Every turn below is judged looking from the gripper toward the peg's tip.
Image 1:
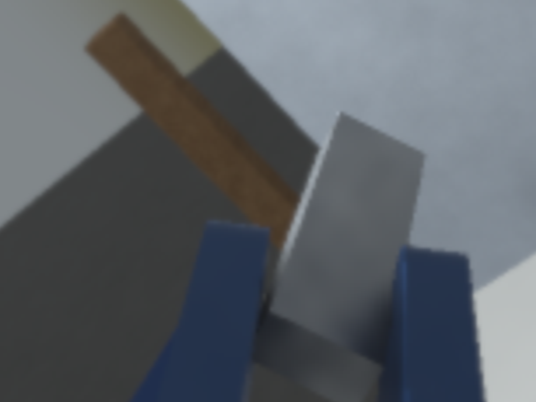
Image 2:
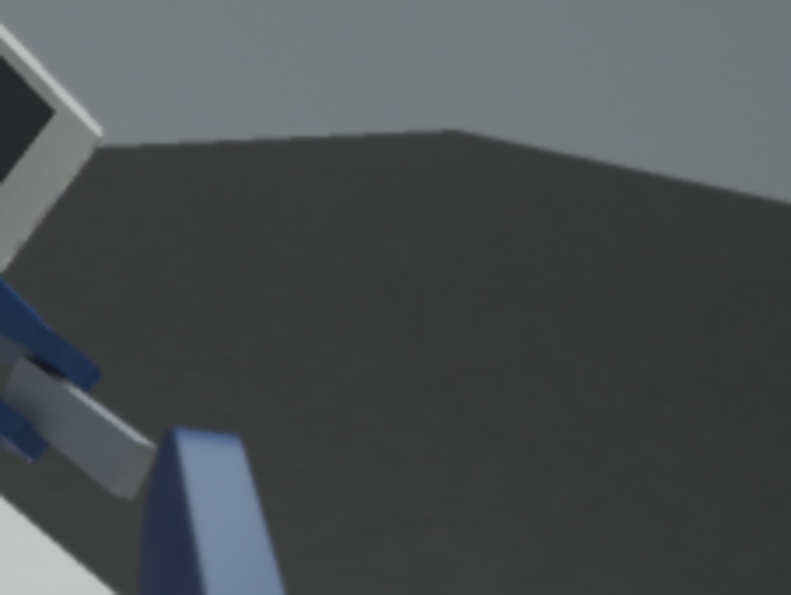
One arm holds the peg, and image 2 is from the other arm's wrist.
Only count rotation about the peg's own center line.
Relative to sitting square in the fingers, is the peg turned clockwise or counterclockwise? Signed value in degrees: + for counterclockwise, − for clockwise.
-19
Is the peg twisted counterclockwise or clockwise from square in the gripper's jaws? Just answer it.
clockwise
